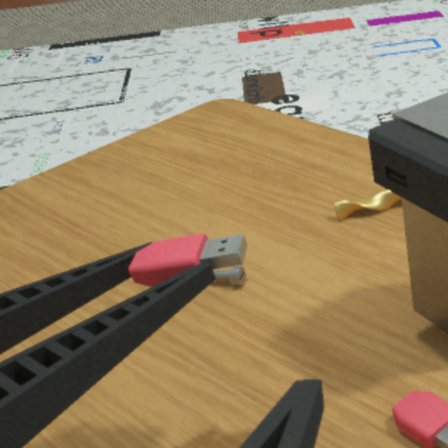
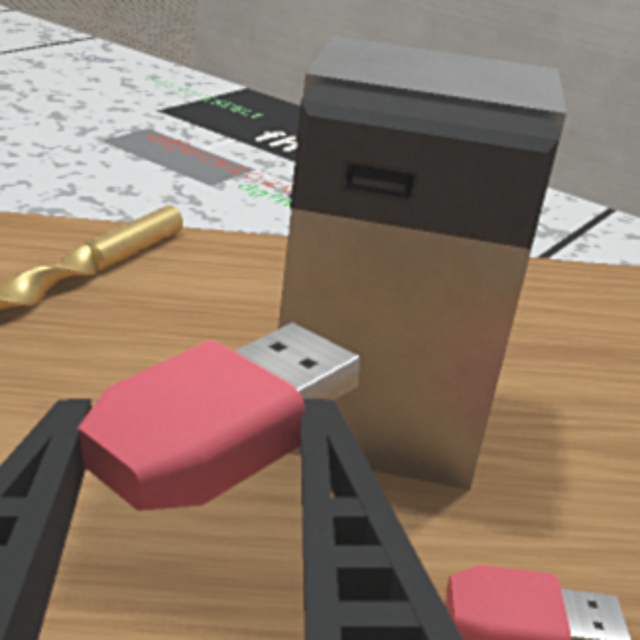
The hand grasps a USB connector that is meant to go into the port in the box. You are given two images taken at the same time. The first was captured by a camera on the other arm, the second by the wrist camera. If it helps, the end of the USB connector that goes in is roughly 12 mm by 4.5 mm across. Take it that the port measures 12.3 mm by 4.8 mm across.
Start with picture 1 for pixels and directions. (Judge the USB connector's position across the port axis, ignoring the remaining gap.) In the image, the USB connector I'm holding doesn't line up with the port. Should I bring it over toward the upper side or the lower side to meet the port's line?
upper
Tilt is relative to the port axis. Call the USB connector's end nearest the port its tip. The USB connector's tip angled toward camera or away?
toward
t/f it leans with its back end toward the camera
false
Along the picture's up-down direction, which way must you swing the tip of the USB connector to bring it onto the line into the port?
Upward
